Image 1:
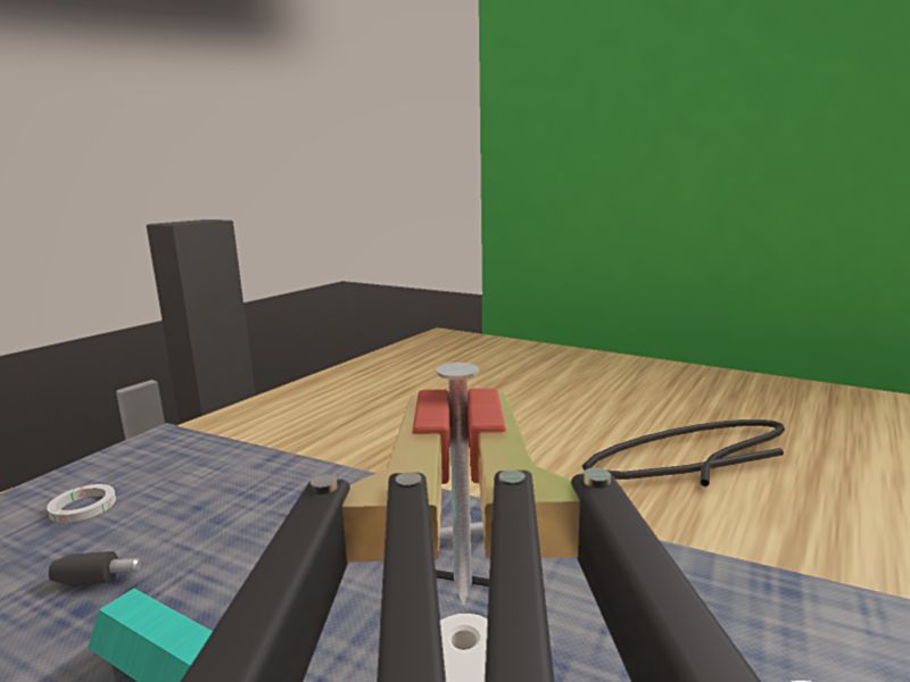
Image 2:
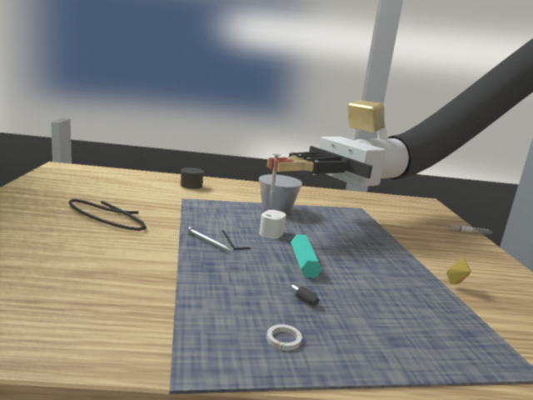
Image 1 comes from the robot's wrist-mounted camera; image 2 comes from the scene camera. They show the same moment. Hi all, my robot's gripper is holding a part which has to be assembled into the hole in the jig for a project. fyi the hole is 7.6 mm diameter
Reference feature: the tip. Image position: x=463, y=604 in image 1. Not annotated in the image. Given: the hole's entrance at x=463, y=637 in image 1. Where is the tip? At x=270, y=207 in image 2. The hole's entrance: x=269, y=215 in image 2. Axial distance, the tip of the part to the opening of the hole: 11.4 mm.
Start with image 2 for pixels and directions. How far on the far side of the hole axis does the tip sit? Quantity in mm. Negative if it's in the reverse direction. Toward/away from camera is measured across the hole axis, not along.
0.1
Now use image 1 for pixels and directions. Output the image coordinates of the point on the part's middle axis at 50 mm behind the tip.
x=459, y=443
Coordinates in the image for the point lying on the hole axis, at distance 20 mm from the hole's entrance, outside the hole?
x=462, y=578
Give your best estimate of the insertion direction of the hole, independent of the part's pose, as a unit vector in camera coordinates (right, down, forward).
[0.03, 0.96, 0.28]
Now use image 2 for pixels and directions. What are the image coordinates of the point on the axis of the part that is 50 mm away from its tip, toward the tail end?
x=274, y=169
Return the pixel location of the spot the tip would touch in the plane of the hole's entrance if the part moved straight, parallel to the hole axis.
x=269, y=215
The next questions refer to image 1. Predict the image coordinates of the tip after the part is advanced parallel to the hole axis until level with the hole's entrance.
x=464, y=637
